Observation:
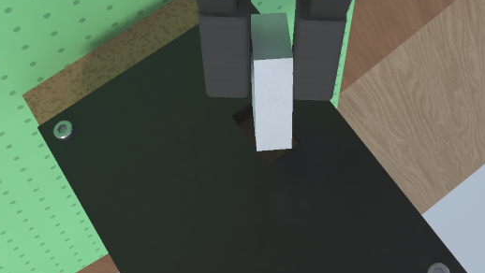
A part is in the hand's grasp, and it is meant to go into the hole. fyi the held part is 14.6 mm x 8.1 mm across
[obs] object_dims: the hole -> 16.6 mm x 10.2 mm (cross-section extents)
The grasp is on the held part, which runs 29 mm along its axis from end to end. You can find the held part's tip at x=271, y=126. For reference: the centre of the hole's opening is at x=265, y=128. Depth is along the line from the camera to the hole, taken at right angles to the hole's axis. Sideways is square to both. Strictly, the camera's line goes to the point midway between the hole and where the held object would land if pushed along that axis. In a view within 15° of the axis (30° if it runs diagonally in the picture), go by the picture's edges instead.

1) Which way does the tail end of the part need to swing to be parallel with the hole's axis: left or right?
Left

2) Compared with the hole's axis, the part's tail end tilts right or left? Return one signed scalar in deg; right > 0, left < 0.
+14

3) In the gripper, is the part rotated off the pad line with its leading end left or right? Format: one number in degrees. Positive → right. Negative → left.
+2

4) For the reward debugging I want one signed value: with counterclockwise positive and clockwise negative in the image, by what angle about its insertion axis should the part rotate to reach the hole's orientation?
27°

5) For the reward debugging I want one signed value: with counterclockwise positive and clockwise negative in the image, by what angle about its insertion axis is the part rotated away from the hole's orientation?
-27°

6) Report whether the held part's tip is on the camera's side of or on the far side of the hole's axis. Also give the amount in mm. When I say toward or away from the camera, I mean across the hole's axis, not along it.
3.9 mm to the camera's side

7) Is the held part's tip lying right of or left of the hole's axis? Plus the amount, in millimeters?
1.6 mm right

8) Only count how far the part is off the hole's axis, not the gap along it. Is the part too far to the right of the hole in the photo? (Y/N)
Y

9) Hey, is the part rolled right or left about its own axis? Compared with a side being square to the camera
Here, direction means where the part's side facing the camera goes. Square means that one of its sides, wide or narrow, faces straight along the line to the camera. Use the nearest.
Right

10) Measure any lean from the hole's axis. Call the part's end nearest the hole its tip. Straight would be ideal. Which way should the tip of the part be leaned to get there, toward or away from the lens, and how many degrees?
Away from the lens, 16°

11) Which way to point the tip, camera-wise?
Away from the camera.

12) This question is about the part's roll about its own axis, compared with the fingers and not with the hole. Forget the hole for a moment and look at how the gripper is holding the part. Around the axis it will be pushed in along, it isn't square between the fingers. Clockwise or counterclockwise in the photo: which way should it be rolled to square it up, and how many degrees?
clockwise, 6 degrees

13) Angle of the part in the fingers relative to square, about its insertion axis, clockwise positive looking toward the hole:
-6°
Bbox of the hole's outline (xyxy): [231, 93, 300, 165]
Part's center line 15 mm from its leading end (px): x=271, y=82
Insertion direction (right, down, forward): [0.09, 0.44, 0.89]
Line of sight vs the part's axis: 41°
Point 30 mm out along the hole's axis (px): x=243, y=78
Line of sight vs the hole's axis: 23°
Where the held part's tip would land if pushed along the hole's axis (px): x=277, y=139
